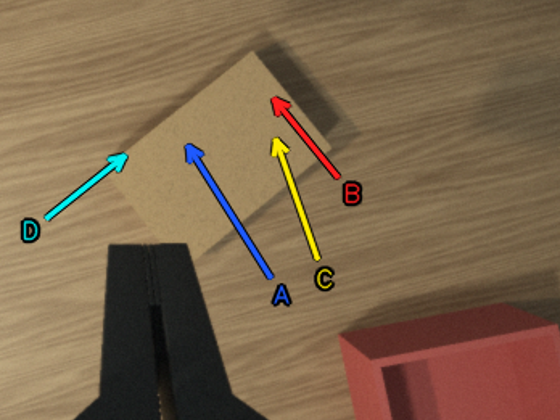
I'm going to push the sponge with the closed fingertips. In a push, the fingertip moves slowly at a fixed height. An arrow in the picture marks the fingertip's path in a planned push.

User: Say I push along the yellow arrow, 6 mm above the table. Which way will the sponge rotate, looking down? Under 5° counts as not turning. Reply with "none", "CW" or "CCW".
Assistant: CCW
